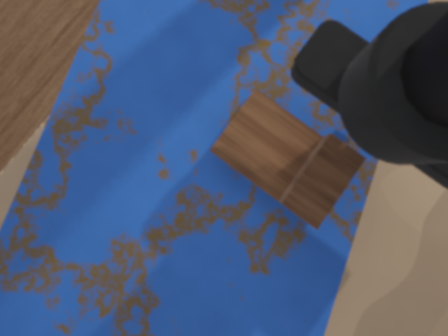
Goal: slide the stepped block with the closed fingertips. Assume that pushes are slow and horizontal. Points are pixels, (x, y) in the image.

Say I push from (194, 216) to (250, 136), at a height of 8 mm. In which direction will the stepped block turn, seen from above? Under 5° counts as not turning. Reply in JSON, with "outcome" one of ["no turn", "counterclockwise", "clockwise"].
{"outcome": "clockwise"}
